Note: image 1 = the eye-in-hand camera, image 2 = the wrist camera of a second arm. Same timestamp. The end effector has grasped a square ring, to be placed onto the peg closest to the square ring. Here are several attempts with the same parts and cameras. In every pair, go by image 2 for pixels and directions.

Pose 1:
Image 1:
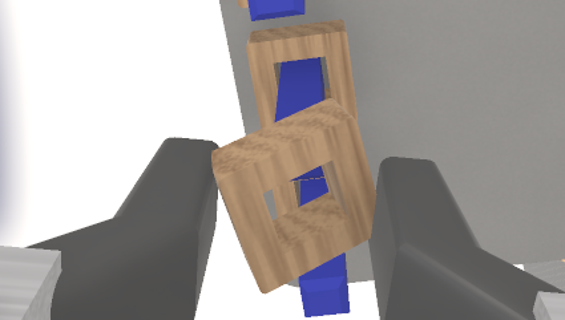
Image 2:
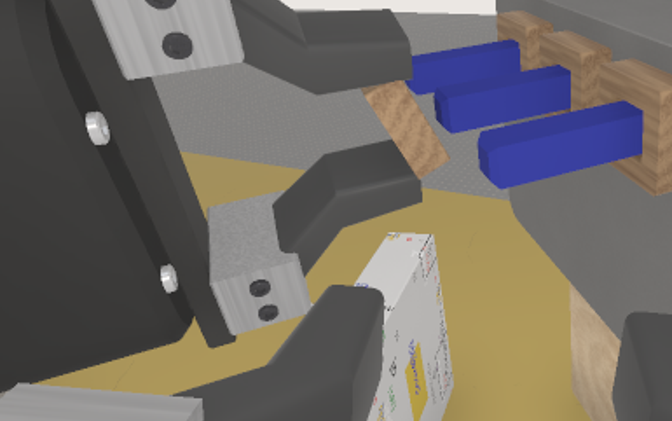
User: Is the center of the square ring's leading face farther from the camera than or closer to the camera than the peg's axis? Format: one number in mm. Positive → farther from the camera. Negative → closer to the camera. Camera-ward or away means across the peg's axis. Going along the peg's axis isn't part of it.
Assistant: -0.7
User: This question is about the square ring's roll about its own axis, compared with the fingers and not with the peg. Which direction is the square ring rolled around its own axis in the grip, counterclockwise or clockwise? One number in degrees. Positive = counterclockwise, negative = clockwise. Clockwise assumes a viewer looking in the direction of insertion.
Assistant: 22
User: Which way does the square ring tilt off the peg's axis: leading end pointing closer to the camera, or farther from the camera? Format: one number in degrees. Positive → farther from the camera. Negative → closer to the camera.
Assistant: -9

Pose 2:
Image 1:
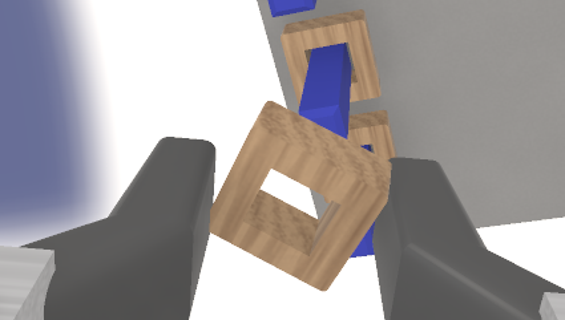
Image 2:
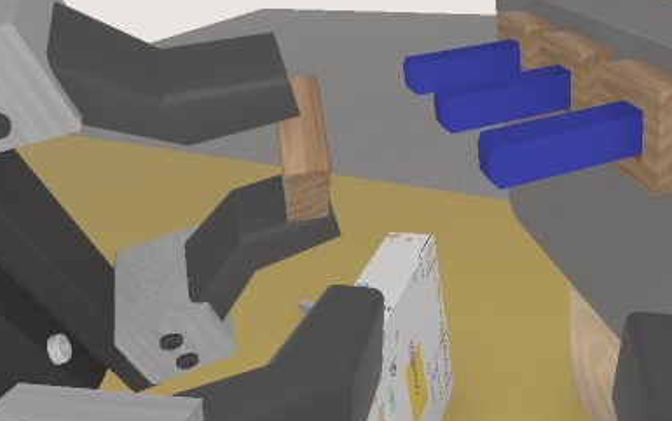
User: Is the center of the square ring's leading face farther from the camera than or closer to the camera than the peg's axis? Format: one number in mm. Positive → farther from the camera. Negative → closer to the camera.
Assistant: -5.8
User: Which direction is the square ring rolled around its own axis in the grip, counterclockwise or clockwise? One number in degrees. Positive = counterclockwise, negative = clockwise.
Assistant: -19
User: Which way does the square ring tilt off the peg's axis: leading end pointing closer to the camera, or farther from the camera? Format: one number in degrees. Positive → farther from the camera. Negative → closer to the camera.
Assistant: 2

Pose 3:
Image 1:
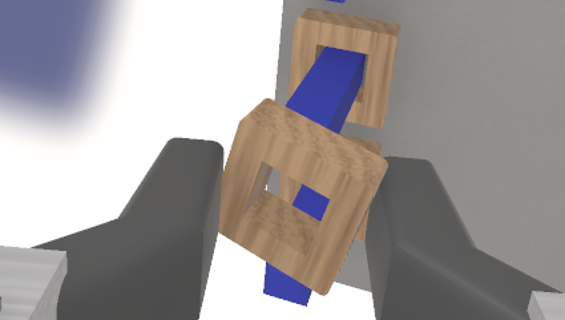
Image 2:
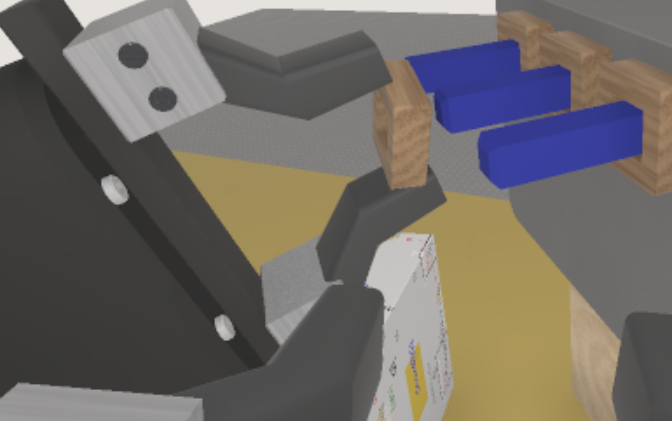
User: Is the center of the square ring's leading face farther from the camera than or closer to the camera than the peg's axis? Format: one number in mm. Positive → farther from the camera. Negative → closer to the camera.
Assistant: 3.6
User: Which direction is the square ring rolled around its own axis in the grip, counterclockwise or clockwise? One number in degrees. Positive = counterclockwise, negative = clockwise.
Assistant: -13
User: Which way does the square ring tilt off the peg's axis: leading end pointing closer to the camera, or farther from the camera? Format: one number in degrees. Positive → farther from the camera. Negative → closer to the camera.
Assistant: 3

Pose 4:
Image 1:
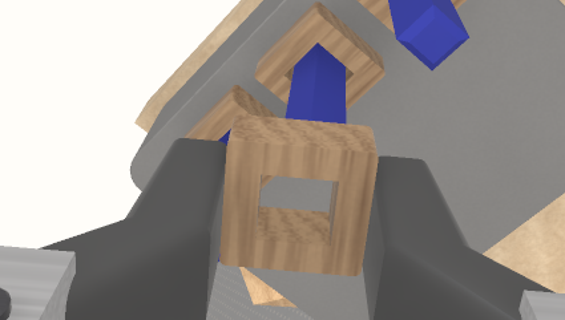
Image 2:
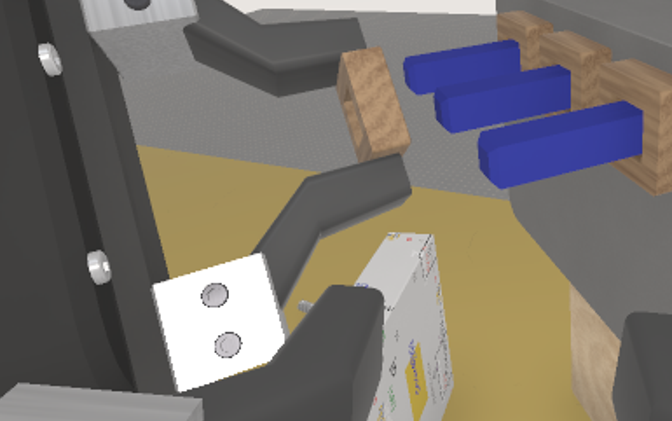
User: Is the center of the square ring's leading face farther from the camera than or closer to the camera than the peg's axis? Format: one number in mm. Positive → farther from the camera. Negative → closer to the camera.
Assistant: -1.3
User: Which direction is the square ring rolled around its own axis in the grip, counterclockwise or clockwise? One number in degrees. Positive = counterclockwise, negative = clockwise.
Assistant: 0
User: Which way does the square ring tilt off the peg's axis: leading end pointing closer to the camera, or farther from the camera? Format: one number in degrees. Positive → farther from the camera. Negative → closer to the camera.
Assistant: 3

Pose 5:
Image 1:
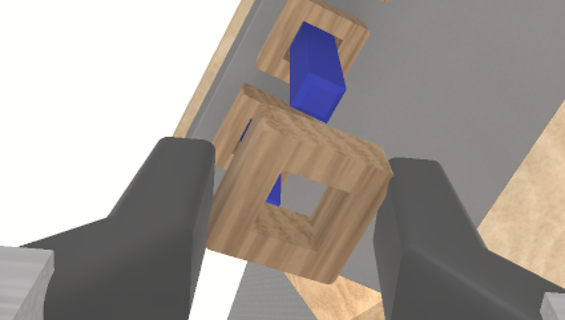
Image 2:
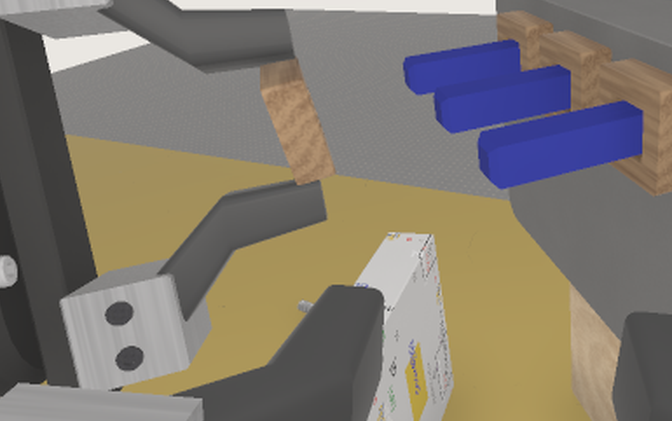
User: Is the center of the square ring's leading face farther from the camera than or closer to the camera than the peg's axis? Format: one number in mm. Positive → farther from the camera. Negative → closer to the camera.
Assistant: 2.2
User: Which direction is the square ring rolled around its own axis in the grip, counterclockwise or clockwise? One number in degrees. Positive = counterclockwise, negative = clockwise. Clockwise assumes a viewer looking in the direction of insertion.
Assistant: -21
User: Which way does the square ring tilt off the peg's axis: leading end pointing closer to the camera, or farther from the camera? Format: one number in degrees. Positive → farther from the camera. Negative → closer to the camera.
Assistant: -4

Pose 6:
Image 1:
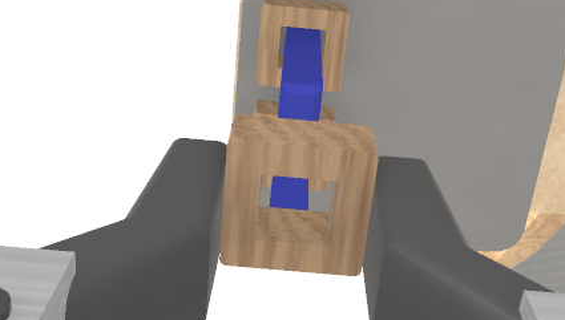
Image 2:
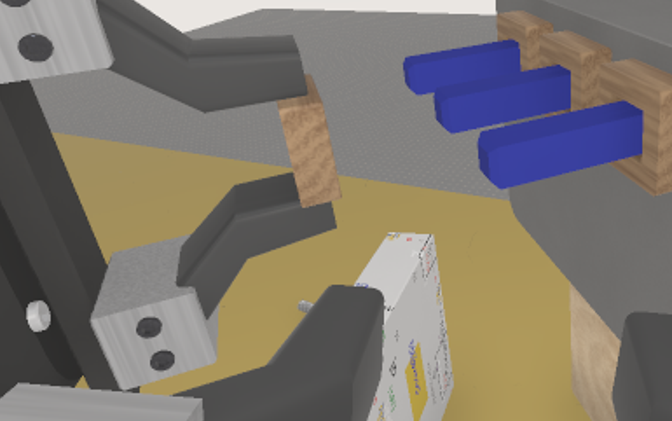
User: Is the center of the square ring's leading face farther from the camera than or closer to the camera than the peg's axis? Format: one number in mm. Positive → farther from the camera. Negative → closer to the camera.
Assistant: 0.0
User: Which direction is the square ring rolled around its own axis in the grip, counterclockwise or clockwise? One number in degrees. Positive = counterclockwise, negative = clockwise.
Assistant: 0
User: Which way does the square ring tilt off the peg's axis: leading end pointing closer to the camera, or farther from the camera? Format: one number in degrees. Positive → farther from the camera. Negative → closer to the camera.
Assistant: 0
